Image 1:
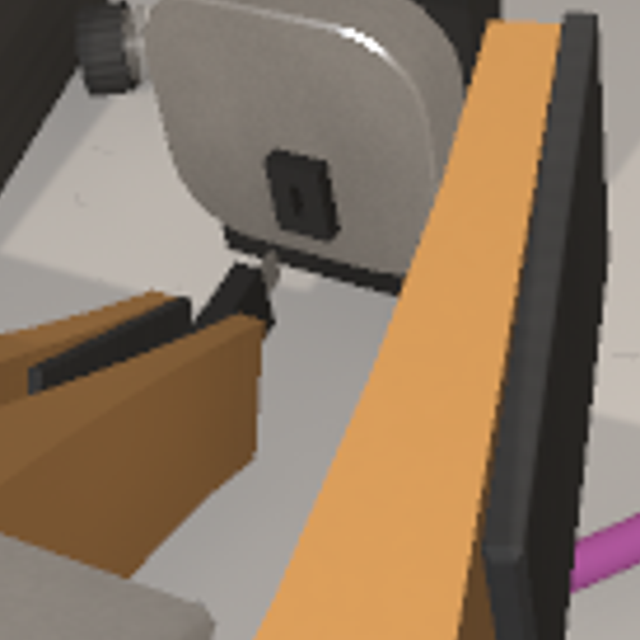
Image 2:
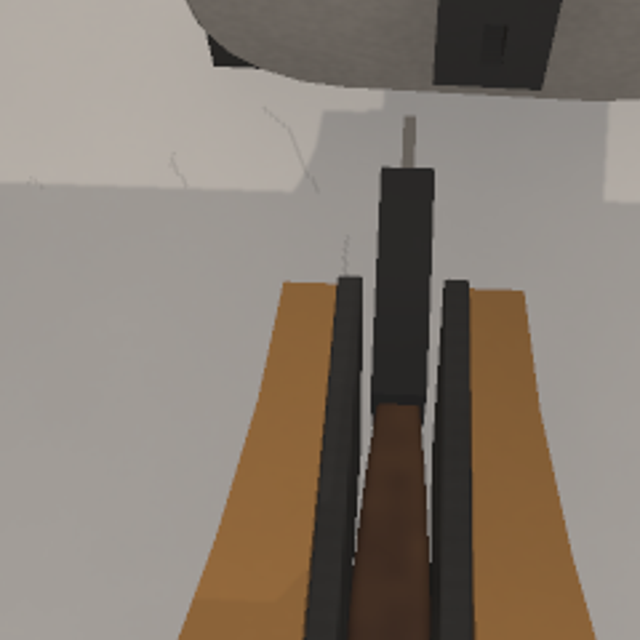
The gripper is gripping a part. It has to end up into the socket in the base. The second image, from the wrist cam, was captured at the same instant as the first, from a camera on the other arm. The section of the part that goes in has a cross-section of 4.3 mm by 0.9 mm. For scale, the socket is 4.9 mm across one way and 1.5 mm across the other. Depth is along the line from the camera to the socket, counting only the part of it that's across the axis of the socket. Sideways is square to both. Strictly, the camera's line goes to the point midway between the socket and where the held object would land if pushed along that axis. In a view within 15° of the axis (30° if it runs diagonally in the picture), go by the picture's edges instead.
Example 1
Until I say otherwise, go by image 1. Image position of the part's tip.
[275, 262]

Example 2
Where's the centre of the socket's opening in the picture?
[297, 202]

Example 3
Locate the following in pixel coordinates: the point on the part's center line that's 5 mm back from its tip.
[256, 291]

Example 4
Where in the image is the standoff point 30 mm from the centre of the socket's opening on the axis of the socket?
[161, 378]

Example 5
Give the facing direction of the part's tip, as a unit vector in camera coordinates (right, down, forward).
[0.34, -0.65, 0.68]

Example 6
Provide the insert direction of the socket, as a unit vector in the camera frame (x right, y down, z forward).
[0.37, -0.62, 0.69]

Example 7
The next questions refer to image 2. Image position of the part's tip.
[409, 126]

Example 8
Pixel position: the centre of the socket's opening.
[493, 45]

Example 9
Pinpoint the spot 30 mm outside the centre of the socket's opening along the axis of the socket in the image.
[466, 510]

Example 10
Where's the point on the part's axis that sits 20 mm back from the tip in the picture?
[398, 398]

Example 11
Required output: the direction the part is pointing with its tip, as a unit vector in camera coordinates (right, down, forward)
[0.05, -0.97, 0.24]

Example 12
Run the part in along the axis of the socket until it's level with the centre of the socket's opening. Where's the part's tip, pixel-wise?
[409, 124]

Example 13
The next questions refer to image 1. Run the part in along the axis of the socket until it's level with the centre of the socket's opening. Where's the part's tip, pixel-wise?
[276, 261]

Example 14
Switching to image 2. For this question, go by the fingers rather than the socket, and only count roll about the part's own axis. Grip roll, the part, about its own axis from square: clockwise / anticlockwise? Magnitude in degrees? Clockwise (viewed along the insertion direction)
0.0°

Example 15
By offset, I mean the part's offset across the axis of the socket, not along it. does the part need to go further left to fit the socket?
no

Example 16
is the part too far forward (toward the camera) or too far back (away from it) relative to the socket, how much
too far back, 11.1 mm

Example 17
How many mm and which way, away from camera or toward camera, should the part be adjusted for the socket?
11.1 mm toward the camera.

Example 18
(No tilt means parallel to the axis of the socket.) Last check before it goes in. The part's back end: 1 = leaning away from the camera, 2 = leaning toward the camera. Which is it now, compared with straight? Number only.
1

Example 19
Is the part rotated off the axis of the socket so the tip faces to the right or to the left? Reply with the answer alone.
left
